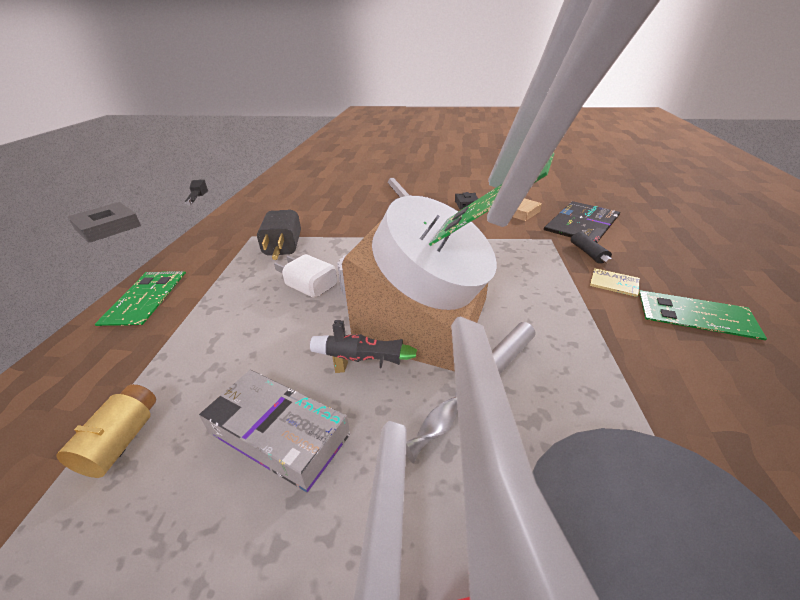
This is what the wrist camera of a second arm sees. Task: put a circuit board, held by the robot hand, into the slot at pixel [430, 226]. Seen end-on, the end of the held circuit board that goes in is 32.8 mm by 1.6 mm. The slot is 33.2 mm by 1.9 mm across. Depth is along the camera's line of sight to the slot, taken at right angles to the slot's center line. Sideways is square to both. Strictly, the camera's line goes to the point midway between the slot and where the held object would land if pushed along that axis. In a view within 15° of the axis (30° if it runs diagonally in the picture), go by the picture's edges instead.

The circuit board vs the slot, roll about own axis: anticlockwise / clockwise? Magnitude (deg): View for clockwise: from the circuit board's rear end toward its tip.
clockwise, 1 deg

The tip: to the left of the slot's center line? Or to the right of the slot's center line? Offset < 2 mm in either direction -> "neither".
right

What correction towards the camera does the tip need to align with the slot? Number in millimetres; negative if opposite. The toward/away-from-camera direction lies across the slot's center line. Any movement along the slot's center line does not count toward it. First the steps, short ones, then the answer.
Tip at [438, 232], slot at [430, 226]
Gap along the axis ≈ 4.3 mm
Pushed straight in, it lands at [435, 237]
Its miss has a component of 6.3 px nearer to the camera
Scale that way ≈ 0.93 px/mm
Offset = 6.3 / 0.93 = 6.8 mm
=> -6.8

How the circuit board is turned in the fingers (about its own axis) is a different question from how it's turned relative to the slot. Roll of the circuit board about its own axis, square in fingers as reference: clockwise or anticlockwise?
clockwise

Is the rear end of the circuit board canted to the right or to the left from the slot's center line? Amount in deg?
right, 21 deg

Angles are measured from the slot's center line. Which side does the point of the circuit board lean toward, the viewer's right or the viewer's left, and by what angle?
The viewer's left, 21°

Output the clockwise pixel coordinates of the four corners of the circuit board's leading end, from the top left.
[446, 219], [448, 221], [430, 246], [428, 244]
